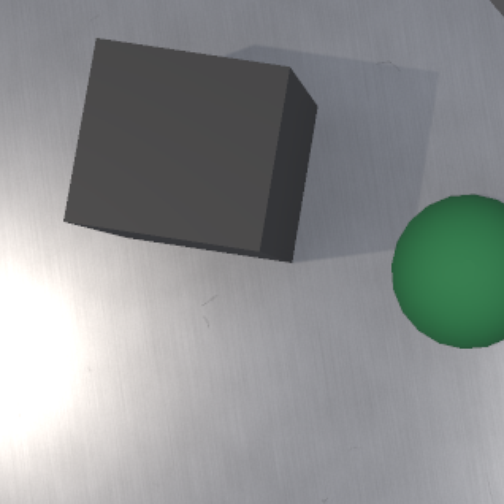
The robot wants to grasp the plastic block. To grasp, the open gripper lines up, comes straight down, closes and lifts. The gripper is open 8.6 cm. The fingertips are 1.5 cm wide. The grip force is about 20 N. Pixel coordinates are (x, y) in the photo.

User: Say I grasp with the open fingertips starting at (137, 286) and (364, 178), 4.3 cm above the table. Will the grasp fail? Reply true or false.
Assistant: true
